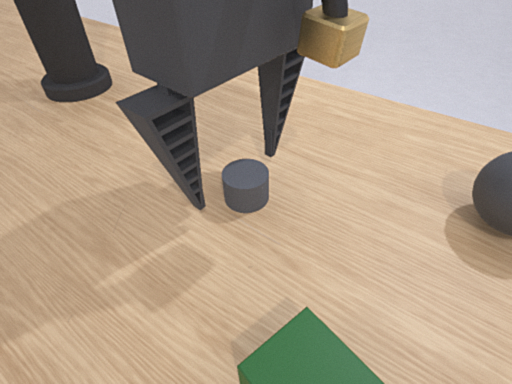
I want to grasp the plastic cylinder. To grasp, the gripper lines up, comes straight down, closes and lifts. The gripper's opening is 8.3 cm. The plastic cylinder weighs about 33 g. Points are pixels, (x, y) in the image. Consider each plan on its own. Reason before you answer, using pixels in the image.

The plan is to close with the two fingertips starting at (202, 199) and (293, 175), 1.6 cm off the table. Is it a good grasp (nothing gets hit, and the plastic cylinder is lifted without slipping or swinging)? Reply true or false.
Way in: clear.
The fingers overlap it by 1.2 cm from their tips.
Width at the pads: 3.9 cm
Once gripped, the pads press on it about 5° from head-on.
Weight: about 33 g
Center of mass: (246, 185), 0.6 cm horizontally from the middle of where it's gripped
The pads can hold that.
Answer: true

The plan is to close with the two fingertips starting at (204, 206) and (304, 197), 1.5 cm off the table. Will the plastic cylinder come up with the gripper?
Way in: clear.
The fingers overlap it by 1.3 cm from their tips.
They only catch its edge, so the first finger pushes it aside.
Answer: No

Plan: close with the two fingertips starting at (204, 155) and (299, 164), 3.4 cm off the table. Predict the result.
Way in: clear.
Between the pads: nothing. They close 0.6 cm short of it.
Answer: The fingers miss it, and close on air.

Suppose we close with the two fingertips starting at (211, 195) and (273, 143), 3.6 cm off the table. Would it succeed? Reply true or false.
Way in: clear.
Between the pads: nothing. They close 0.7 cm short of it.
Answer: false

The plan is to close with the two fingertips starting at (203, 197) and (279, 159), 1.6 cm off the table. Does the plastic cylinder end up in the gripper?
Way in: clear.
The fingers overlap it by 1.3 cm from their tips.
Width at the pads: 3.9 cm
Once gripped, the pads press on it about 15° from head-on.
Weight: about 33 g
Center of mass: (246, 185), 0.8 cm horizontally from the middle of where it's gripped
The pads can hold that.
Answer: Yes.

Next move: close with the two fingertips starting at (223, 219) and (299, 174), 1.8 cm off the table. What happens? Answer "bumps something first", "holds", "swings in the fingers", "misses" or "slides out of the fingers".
Way in: clear.
The fingers overlap it by 1.1 cm from their tips.
They meet a corner or a slope.
That's too steep for friction to hold.
Answer: slides out of the fingers
